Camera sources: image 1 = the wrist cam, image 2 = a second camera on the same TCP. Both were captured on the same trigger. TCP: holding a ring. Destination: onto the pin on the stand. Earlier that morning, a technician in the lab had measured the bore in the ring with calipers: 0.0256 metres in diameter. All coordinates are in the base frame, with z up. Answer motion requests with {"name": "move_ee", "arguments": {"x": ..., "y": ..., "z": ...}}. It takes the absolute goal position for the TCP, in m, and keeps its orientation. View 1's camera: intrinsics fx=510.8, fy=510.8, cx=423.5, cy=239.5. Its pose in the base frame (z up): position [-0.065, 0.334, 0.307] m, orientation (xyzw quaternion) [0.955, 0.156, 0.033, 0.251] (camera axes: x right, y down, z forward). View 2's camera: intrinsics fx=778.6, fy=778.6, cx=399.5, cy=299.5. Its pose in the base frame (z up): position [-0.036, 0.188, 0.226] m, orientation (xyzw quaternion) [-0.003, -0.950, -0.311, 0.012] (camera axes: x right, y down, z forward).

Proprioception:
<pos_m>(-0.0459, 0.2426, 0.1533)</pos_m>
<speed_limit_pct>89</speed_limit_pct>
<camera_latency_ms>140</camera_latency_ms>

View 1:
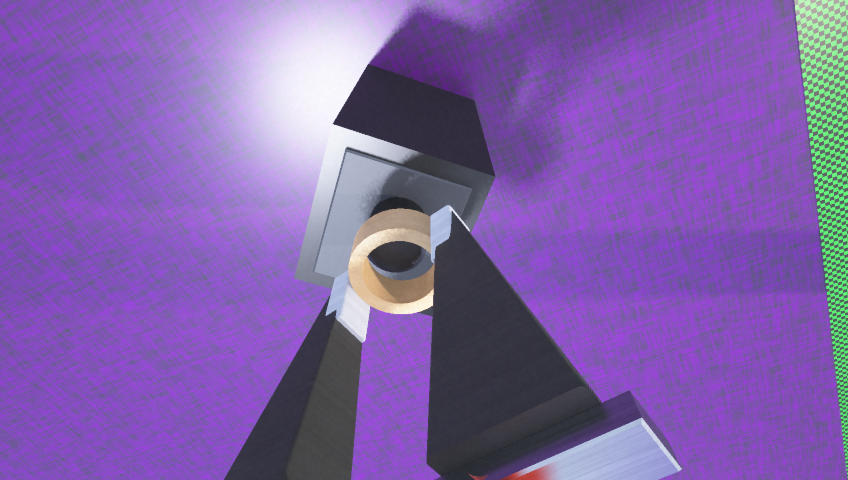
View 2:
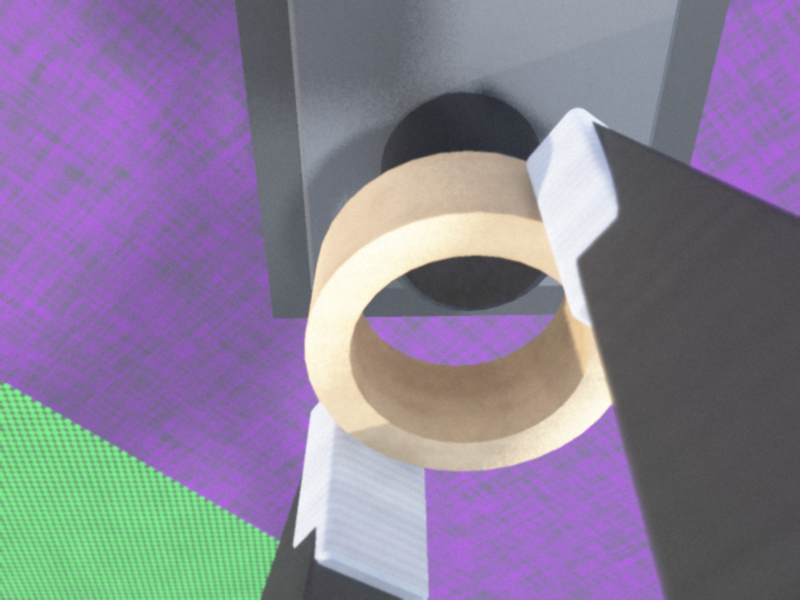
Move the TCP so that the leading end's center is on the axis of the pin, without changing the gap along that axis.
{"name": "move_ee", "arguments": {"x": -0.0480, "y": 0.2400, "z": 0.1533}}
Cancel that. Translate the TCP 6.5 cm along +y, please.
{"name": "move_ee", "arguments": {"x": -0.0459, "y": 0.3076, "z": 0.1533}}
